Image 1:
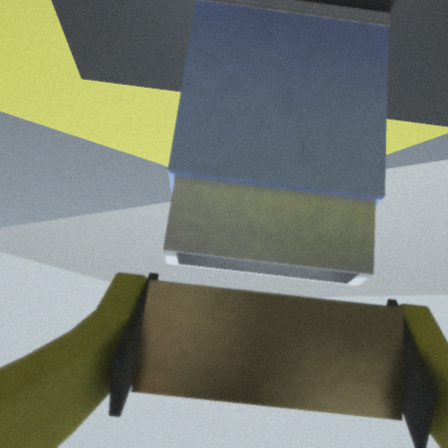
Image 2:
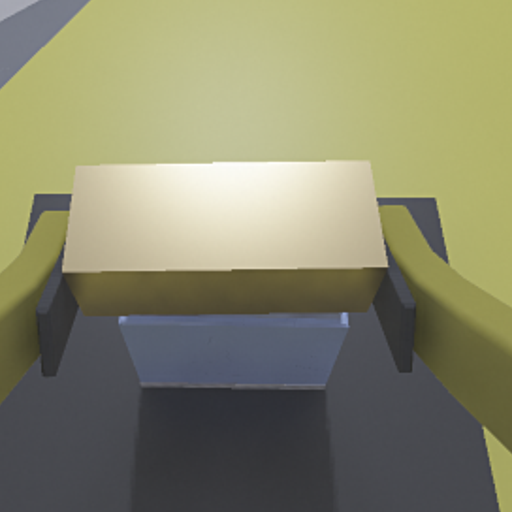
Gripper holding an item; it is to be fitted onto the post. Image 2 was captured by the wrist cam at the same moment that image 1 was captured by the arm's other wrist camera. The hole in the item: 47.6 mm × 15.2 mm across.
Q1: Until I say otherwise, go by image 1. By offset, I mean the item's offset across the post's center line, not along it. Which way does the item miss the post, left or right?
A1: right

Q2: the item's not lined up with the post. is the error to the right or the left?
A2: to the right

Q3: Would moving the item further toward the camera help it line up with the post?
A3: No
